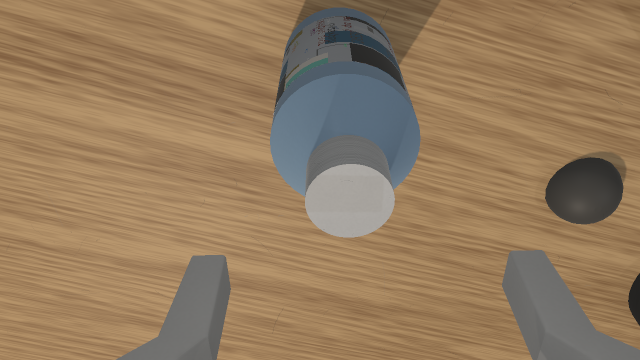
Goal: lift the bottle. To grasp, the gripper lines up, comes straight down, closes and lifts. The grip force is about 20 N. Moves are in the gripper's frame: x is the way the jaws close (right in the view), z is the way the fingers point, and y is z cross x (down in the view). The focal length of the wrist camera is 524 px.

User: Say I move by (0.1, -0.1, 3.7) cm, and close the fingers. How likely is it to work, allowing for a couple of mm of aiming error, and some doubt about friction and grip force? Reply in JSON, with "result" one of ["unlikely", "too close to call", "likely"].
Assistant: {"result": "likely"}

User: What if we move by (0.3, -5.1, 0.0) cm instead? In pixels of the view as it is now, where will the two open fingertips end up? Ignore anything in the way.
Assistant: (214, 88) and (562, 82)

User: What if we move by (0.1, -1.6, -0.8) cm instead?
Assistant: (218, 247) and (532, 242)

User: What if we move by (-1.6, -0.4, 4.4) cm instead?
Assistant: (197, 171) and (416, 168)

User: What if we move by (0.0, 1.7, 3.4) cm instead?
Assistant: (249, 241) and (465, 237)
